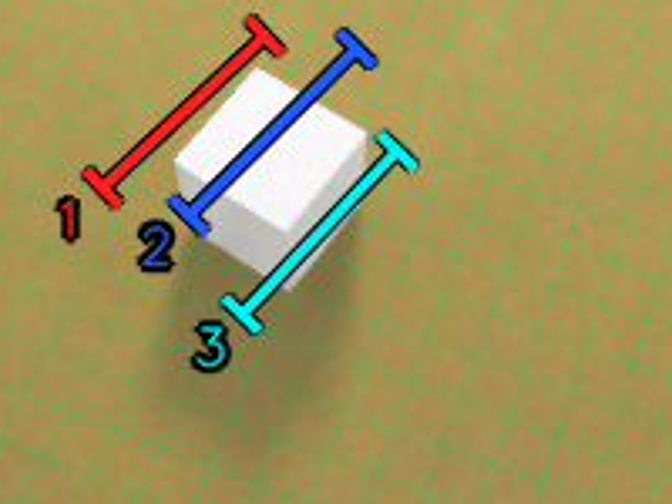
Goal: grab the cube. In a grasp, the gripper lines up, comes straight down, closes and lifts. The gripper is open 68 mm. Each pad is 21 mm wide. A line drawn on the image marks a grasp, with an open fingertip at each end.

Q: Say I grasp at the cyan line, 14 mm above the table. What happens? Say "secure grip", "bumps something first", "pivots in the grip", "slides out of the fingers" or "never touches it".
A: secure grip
